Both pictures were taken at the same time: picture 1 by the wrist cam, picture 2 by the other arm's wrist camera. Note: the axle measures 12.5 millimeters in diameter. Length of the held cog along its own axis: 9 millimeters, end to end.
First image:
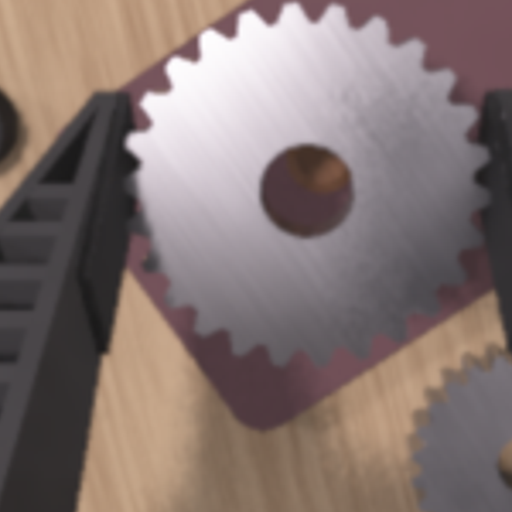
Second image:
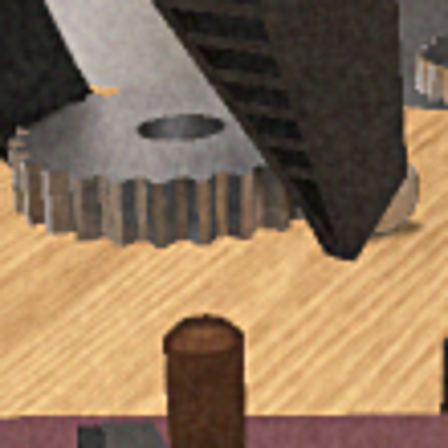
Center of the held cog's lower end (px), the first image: (307, 180)
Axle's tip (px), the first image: (322, 159)
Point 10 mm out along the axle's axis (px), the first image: (323, 167)
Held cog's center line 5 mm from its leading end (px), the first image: (307, 186)
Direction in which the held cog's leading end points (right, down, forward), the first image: [0.00, -0.15, 0.99]
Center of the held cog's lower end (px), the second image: (183, 188)
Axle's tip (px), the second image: (203, 324)
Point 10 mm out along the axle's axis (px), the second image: (200, 263)
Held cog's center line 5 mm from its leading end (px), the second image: (181, 156)
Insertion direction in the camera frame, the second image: [0.09, 0.87, 0.49]
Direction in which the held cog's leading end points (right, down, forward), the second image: [0.09, 0.87, 0.49]
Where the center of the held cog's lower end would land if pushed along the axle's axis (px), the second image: (188, 322)
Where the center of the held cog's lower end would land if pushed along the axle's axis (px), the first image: (307, 160)
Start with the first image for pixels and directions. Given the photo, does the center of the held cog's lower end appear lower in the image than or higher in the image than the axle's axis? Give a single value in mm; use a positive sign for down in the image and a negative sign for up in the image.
0
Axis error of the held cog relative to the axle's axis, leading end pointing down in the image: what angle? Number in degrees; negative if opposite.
0
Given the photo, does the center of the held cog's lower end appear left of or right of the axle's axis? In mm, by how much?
Left, 3 mm
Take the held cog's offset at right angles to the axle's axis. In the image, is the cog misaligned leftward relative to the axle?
Yes
